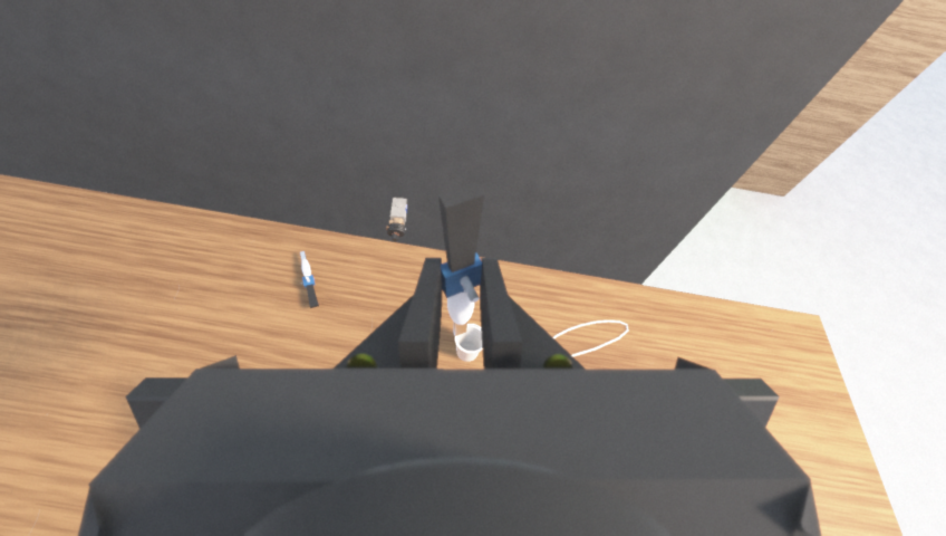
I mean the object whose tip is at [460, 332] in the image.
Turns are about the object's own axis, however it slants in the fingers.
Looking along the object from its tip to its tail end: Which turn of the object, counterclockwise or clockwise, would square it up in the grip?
Counterclockwise
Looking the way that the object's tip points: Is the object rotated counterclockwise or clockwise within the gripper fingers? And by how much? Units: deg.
25° counterclockwise
